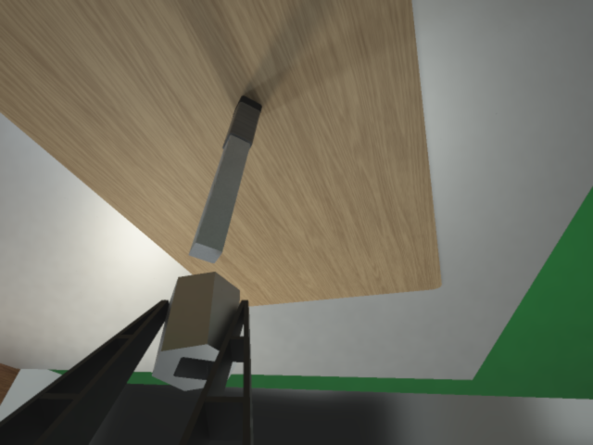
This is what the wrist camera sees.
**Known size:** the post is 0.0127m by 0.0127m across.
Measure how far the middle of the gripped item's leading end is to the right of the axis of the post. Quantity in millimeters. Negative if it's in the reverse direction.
+5
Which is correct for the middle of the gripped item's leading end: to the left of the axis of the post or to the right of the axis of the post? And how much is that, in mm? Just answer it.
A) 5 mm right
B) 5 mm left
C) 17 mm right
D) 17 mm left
A
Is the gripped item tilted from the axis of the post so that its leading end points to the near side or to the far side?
Far side
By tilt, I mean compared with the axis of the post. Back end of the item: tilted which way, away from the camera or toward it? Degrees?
Toward the camera, 18°
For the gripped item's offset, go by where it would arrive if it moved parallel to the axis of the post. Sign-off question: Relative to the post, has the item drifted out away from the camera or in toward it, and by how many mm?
Out away from the camera, 8 mm
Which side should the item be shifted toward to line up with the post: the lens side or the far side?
the lens side
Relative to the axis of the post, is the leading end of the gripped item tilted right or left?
Left
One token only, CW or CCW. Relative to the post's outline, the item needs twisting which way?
CW
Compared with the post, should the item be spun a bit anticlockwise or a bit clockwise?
clockwise
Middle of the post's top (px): (205, 253)
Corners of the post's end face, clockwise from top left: (195, 242), (222, 251), (214, 263), (188, 255)
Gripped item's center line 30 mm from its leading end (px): (196, 355)
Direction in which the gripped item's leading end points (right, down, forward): [-0.11, -0.59, 0.80]
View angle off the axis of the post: 60 deg
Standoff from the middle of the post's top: 16 mm
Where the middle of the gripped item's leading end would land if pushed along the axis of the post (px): (213, 264)
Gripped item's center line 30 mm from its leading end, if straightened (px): (186, 364)
